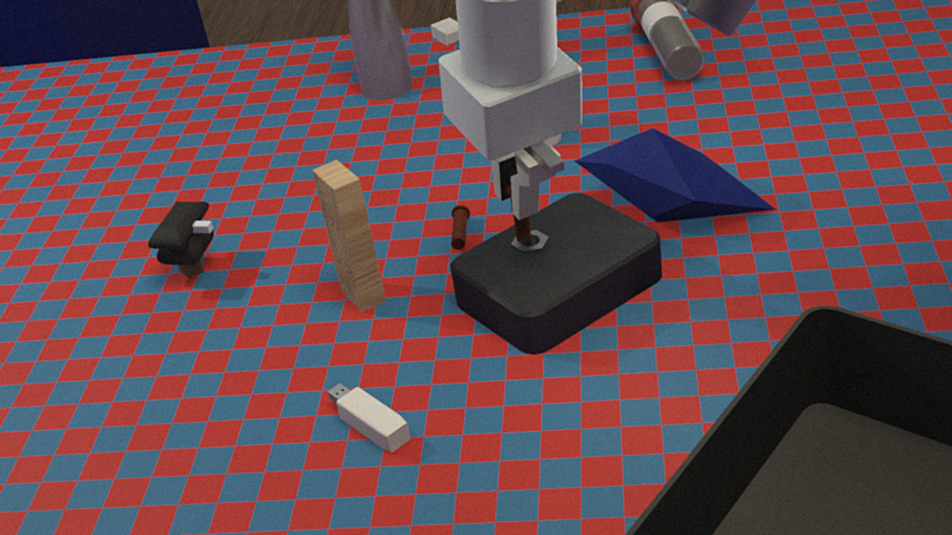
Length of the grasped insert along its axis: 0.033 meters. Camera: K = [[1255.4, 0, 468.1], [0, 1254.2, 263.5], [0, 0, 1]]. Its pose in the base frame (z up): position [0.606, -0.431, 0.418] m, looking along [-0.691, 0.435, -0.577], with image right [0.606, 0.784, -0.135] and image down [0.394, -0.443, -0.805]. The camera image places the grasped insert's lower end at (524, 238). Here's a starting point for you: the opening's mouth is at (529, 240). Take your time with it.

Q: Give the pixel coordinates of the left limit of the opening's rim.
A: (520, 241)

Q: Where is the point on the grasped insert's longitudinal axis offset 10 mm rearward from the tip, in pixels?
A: (522, 223)

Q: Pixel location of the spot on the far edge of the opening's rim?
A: (529, 235)

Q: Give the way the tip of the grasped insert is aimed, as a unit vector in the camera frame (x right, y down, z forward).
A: [0.13, 0.81, 0.58]

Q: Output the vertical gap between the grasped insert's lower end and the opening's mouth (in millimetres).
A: 0.1 mm

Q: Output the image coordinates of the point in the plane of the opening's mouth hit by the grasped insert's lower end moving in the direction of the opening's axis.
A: (524, 238)

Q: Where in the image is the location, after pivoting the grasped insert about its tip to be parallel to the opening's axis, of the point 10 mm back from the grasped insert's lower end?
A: (522, 223)

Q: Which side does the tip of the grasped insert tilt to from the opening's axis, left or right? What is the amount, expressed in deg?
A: 0 degrees

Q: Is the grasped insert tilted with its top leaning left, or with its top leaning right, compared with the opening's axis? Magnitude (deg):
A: 0 degrees

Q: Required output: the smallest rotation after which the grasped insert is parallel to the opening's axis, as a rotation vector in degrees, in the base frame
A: [0, 0, 0]

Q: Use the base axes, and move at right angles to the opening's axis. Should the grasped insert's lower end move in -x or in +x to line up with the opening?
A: +x

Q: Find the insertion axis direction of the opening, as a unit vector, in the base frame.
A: [0.00, 0.00, -1.00]

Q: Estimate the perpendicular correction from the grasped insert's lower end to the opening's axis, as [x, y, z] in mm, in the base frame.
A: [3.9, 0.9, 0.0]

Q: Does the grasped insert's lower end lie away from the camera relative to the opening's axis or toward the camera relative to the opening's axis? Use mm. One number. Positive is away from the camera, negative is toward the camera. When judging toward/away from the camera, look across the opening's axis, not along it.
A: +2.7

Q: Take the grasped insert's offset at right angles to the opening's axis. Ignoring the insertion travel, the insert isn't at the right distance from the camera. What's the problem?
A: It's too far from the camera.

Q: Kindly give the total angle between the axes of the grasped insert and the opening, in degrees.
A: 0 degrees
